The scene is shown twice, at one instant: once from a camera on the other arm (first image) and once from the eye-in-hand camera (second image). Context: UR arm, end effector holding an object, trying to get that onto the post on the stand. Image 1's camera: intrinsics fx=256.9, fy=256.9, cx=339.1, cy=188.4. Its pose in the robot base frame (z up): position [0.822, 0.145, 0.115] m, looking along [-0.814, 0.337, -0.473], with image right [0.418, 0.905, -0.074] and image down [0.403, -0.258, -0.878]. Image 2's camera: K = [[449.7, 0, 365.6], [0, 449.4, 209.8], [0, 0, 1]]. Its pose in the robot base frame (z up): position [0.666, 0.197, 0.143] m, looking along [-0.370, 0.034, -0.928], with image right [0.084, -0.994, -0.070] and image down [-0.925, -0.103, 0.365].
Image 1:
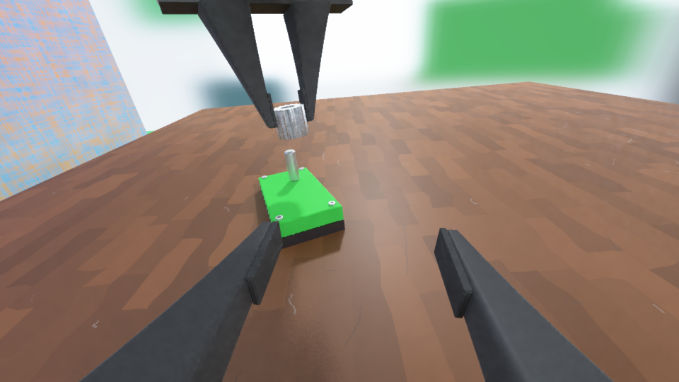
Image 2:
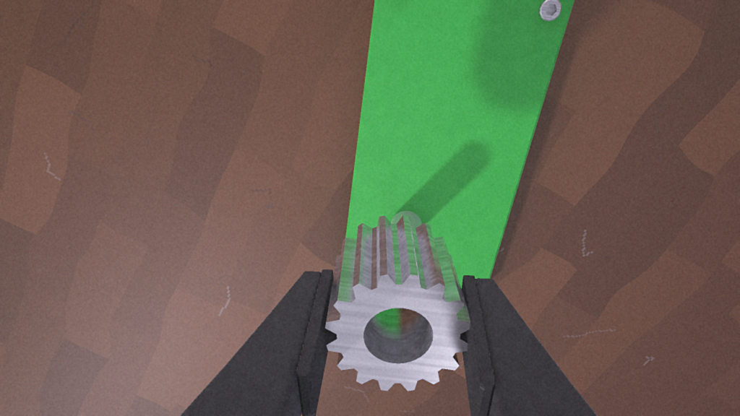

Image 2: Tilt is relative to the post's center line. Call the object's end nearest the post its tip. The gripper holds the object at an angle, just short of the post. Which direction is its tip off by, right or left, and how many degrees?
Left, 3 degrees

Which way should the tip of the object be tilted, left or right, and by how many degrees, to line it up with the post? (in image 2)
Right, 3 degrees

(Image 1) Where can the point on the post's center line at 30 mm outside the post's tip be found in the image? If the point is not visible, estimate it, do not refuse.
[282, 115]

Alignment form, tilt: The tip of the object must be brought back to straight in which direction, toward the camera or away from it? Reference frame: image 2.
The tip must be brought back 2° toward the camera.

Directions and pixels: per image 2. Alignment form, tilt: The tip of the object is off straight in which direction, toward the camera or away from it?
The tip is off straight by 2° away from the camera.

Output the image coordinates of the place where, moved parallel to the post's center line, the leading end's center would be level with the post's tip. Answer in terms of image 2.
[395, 235]

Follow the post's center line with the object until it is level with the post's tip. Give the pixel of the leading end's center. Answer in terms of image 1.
[297, 152]

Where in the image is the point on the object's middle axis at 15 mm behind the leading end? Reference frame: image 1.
[290, 116]

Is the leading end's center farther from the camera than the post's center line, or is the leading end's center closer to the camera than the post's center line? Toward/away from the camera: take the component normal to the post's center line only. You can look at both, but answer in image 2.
Closer

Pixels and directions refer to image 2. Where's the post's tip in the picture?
[406, 273]

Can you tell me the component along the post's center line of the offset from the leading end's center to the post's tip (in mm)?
14

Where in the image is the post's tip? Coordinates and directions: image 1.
[289, 150]

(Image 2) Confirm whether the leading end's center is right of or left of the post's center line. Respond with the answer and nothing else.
Left

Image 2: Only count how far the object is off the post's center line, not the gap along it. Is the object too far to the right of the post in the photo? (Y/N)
N

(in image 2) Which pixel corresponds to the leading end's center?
[393, 267]

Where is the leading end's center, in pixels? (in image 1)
[294, 135]

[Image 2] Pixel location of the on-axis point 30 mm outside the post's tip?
[406, 359]

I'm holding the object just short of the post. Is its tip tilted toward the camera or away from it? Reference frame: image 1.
Away from the camera.

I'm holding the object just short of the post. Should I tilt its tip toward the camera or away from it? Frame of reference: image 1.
Toward the camera.
